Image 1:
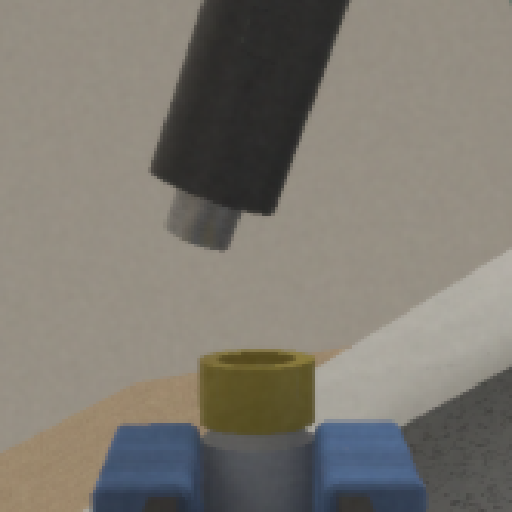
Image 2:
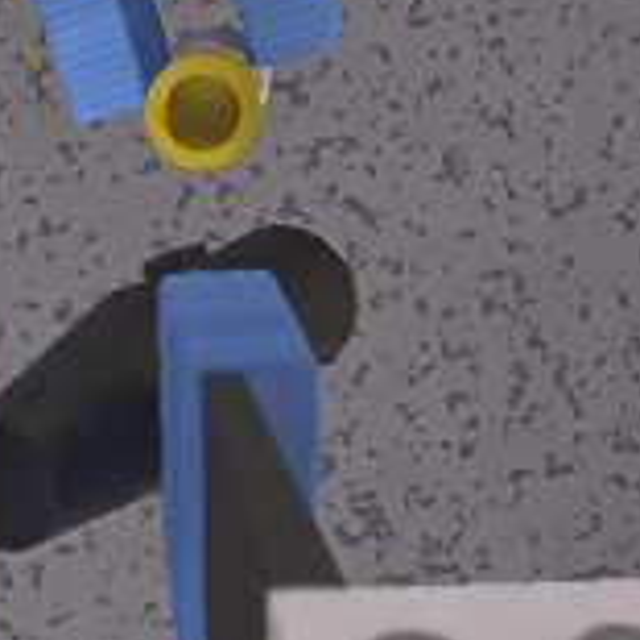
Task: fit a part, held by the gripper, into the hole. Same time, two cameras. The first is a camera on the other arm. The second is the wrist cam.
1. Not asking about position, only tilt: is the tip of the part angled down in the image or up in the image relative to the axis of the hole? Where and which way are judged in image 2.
up

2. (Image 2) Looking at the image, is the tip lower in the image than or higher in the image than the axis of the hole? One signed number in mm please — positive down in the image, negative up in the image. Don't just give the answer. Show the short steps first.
Tip at [307, 283], hole at [201, 112]
Gap along the axis ≈ 11.0 mm
Pushed straight in, it lands at [311, 255]
Its miss has a component of 137.0 px down in the image
Scale that way ≈ 9.14 px/mm
Offset = 137.0 / 9.14 = 15.0 mm
=> 15.0

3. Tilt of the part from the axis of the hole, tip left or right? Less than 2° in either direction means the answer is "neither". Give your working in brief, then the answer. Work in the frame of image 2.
Tip at [307, 283]
50 mm back along its center line: [58, 447]
If it were straight, that would be at [283, 467]
The difference has a component of 229.8 px left
At about 12.9 px/mm, that's 229.8 / 12.9 = 17.8 mm
Its back end leans asin(17.8 / 50) = 21° that way, so its tip points right
=> right
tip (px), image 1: [196, 238]
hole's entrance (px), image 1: [256, 358]
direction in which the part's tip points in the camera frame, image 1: [-0.32, 0.88, 0.35]
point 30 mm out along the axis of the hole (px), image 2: [170, 173]
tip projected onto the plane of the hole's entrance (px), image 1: [198, 331]

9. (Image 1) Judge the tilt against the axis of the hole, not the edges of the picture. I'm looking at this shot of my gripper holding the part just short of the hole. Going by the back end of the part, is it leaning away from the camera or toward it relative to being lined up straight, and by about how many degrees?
Toward the camera, 6°

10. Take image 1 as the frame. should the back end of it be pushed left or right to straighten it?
left

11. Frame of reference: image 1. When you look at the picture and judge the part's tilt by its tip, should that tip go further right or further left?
The tip should go further right.
